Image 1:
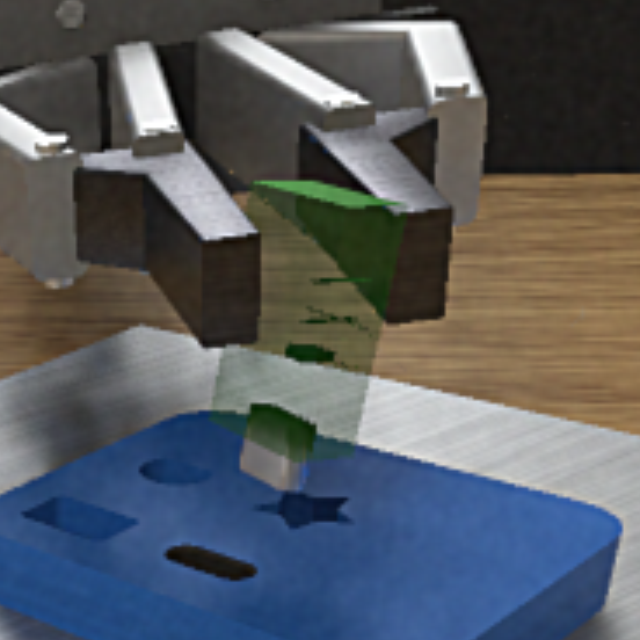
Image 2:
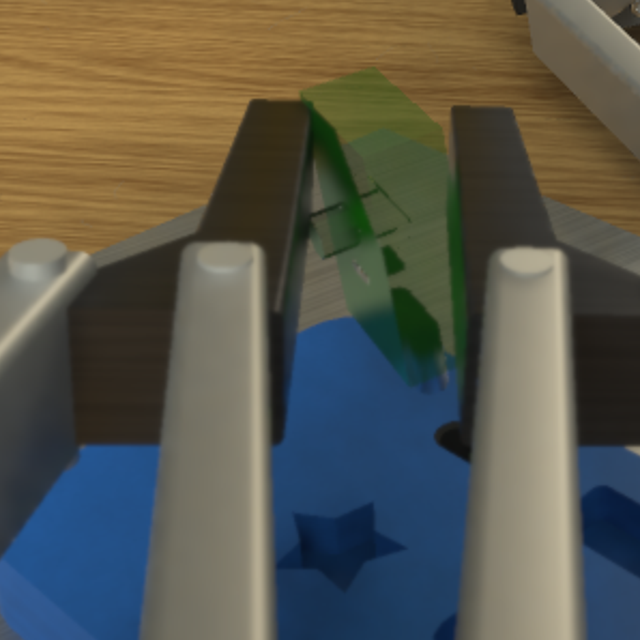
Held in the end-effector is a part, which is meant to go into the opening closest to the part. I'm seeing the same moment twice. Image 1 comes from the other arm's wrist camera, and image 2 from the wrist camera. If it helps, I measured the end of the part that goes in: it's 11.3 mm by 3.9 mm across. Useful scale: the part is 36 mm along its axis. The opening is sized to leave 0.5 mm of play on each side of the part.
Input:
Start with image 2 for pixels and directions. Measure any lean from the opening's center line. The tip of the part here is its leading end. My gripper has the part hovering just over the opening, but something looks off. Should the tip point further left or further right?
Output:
Further left.

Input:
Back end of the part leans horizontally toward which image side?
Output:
Left

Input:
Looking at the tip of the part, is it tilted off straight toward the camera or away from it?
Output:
Away

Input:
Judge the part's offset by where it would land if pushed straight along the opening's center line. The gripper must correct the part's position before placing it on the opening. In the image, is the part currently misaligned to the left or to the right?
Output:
To the left

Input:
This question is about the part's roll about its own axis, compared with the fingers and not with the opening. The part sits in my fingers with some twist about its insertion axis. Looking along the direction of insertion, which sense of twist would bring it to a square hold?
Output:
Clockwise

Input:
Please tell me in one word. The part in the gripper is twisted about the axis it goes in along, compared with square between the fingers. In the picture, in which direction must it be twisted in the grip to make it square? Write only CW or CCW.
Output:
CW

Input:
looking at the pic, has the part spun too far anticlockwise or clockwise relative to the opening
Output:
clockwise

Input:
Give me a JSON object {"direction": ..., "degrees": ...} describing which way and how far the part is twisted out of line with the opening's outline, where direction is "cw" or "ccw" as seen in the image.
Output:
{"direction": "cw", "degrees": 19.1}
